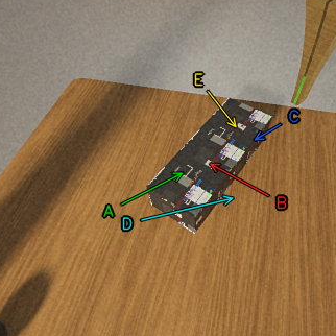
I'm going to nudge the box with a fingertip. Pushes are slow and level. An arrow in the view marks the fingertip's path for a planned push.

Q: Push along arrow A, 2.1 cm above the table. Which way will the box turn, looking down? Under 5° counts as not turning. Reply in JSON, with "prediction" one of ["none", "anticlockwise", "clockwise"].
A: {"prediction": "anticlockwise"}
